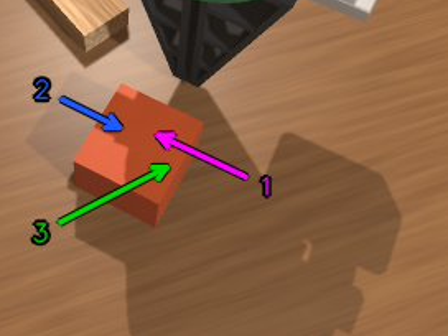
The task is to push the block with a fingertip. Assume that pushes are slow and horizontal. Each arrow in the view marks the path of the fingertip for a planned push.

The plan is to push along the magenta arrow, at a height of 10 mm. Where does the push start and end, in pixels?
From [245, 176] to [158, 135]

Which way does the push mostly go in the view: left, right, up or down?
left

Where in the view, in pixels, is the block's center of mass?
[138, 156]

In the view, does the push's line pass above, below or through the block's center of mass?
Above it

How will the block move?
It slides, and turns counterclockwise by about 40° (seen from above).
